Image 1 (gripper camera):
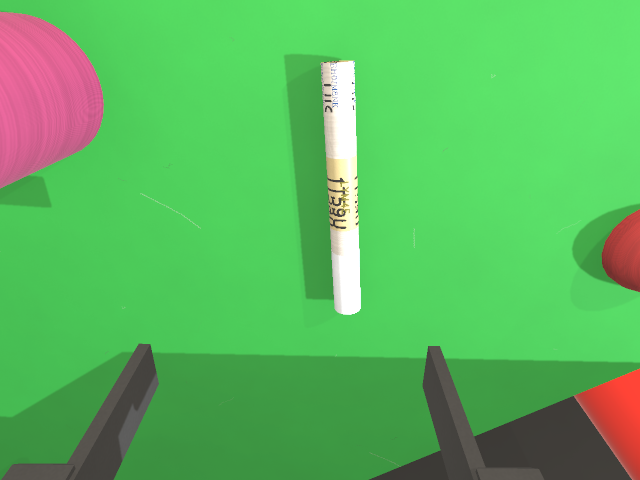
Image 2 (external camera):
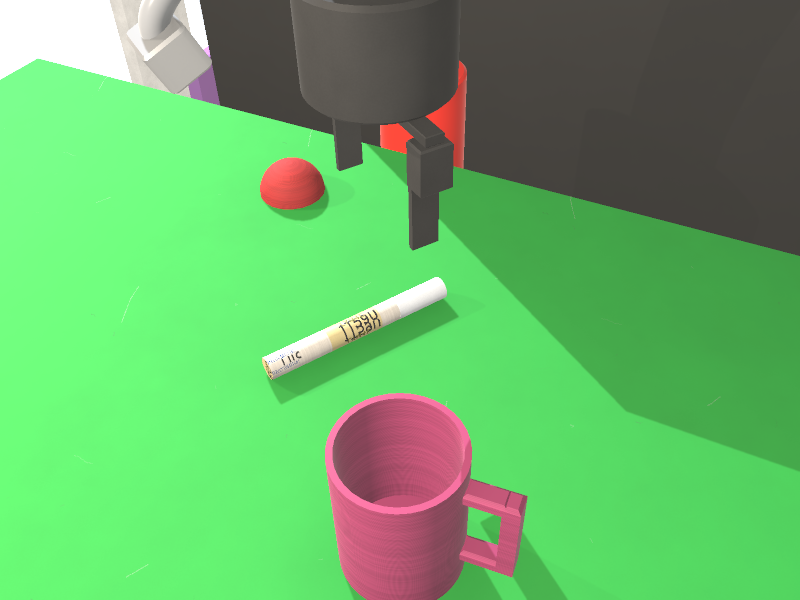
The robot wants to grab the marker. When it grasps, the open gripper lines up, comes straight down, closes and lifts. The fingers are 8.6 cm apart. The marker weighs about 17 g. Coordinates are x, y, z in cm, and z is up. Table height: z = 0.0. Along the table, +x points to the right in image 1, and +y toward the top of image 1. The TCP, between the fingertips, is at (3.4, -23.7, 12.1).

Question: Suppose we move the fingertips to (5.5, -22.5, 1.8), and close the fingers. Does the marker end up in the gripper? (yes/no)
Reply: no

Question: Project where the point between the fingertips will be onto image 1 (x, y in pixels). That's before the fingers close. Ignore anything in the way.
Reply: (342, 210)

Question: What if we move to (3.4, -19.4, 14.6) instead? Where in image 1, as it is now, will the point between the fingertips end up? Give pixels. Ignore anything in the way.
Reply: (276, 289)

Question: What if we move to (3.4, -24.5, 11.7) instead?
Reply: (291, 374)

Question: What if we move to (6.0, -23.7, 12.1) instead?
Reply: (372, 363)

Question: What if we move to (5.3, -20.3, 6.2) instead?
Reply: (343, 199)
